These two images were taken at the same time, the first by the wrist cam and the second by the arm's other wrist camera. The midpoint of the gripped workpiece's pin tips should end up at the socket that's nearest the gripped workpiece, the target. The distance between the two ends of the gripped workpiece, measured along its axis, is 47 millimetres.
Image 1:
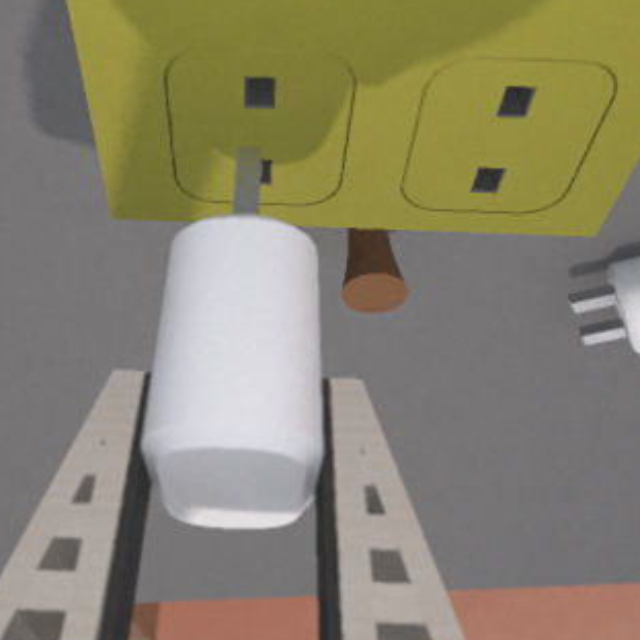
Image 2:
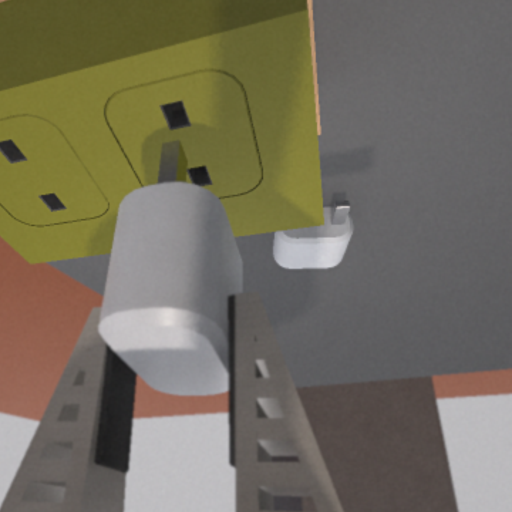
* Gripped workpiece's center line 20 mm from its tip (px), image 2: x=184, y=251

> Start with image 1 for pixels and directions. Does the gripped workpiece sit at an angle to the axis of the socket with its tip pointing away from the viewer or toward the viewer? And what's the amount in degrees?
2° toward

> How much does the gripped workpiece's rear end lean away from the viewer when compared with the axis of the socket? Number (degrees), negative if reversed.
+2
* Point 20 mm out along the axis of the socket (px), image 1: x=254, y=220
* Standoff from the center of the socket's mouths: 13.6 mm
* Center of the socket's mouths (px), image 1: x=258, y=134
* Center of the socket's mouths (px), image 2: x=188, y=148
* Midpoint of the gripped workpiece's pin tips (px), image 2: x=188, y=184

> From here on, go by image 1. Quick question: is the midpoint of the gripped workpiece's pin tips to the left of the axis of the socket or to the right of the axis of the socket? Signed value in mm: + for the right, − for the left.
-1.1

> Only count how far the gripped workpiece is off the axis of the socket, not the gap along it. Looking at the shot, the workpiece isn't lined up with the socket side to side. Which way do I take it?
Right
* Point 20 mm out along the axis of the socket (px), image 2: x=185, y=209
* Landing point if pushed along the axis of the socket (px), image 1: x=252, y=140
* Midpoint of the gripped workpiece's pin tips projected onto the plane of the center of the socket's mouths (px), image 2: x=191, y=143

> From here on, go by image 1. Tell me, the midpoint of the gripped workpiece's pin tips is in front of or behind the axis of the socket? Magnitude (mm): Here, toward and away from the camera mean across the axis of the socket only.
1.6 mm behind
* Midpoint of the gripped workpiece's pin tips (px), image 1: x=249, y=196
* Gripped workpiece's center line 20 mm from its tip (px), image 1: x=243, y=300

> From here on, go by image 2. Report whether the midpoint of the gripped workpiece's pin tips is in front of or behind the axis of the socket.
In front
